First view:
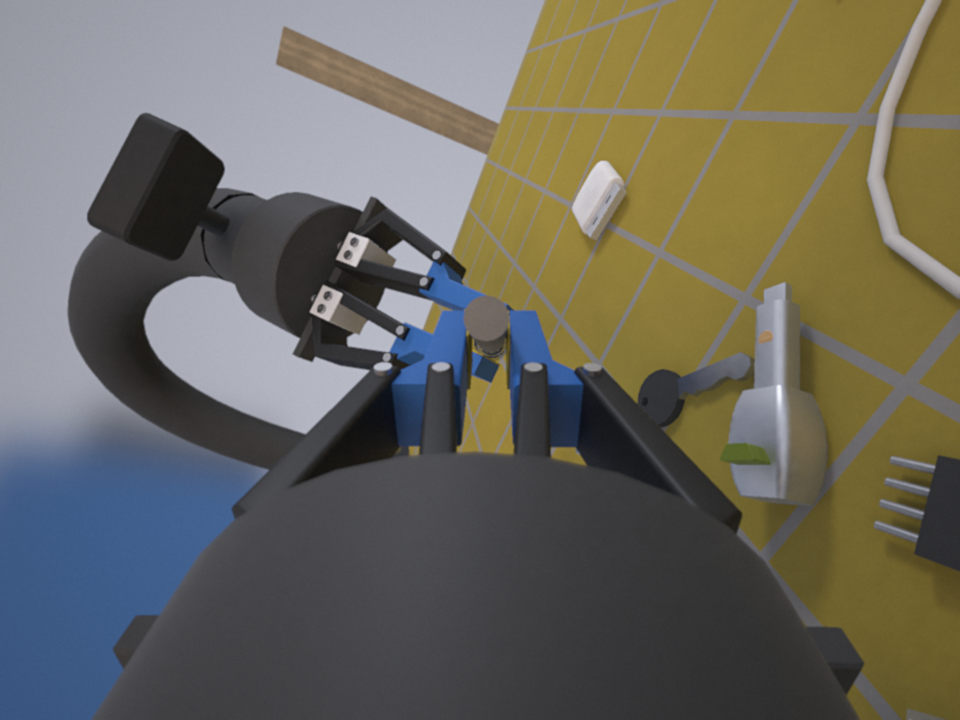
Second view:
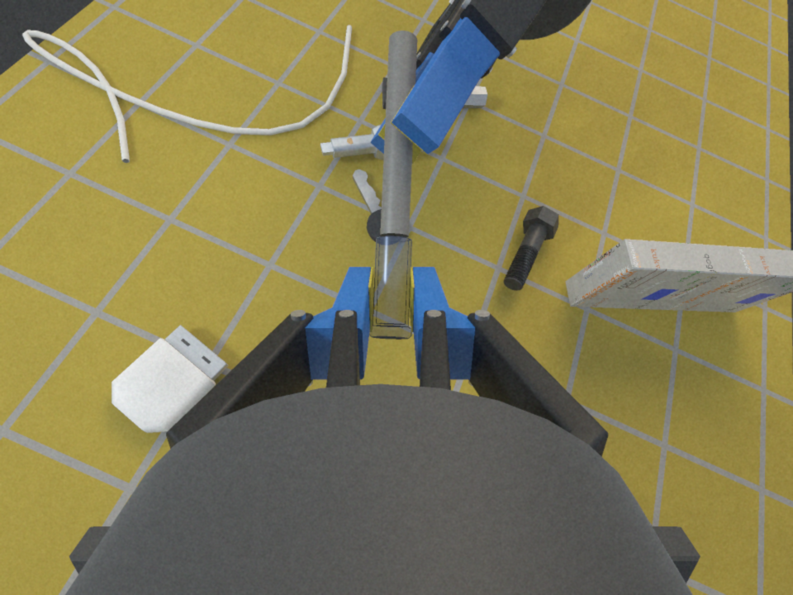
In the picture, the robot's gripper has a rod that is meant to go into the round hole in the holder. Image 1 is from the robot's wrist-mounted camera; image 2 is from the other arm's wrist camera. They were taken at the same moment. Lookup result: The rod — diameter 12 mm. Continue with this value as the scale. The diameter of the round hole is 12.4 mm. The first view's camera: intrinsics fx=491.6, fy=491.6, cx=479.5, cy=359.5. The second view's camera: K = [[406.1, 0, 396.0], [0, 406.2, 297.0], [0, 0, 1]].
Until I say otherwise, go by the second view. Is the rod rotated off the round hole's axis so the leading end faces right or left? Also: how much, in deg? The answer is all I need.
0°

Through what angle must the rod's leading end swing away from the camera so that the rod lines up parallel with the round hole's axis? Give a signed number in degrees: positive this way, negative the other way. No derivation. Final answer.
0

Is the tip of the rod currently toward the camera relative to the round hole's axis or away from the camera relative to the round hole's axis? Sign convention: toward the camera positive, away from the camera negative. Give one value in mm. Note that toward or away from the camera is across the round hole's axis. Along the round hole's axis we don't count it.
-0.1

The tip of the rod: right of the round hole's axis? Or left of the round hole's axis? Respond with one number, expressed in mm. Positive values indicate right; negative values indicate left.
0.1

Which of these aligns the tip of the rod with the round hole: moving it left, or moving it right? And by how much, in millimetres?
Left, 0.1 mm
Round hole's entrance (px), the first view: (491,338)
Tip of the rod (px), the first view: (491,338)
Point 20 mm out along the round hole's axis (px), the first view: (490,335)
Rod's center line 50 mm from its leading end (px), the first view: (488,328)
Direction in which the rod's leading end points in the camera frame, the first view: [0.04, 0.02, 1.00]
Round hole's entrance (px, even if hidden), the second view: (394,239)
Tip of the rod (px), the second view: (394,235)
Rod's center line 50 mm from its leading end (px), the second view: (399,117)
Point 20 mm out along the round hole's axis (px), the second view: (396,191)
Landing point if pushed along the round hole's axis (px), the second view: (394,239)
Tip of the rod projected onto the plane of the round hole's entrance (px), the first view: (491,338)
